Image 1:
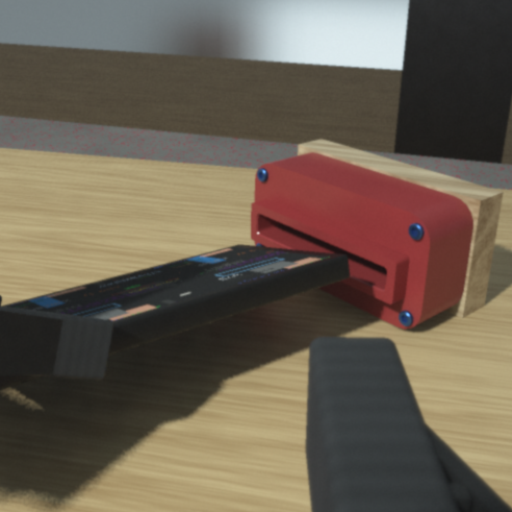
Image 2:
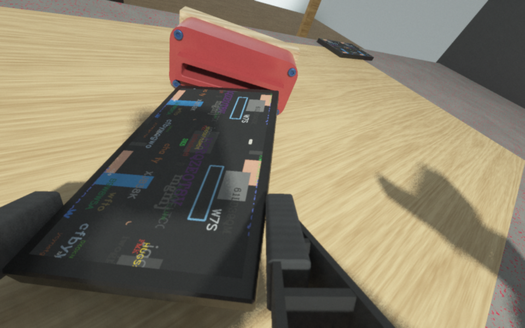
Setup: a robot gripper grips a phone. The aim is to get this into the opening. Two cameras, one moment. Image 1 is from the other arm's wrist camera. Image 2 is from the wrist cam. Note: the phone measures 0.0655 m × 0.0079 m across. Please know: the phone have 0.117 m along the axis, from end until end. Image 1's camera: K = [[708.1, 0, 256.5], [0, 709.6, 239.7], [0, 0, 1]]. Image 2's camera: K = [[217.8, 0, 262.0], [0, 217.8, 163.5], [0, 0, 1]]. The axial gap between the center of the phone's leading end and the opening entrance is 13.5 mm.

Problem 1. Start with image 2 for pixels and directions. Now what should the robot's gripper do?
Tilt the phone's tail end 6° right, pivoting on its tip. Turn it 17° clockwise, as seen from its tail end. Then guide it straight in.
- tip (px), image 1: [289, 259]
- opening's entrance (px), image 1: [315, 249]
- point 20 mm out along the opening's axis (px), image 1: [276, 263]
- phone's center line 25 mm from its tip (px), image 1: [232, 275]
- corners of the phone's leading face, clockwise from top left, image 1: [240, 245], [347, 256], [350, 275], [242, 261]
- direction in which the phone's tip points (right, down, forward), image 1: [0.81, -0.21, 0.54]
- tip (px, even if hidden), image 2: [228, 93]
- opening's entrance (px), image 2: [230, 84]
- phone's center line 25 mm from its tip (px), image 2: [218, 112]
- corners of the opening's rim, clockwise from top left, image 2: [181, 63], [277, 92], [273, 102], [181, 75]
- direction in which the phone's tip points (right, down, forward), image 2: [0.10, -0.67, 0.74]
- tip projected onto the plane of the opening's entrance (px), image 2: [230, 84]
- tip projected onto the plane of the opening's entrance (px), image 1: [315, 249]
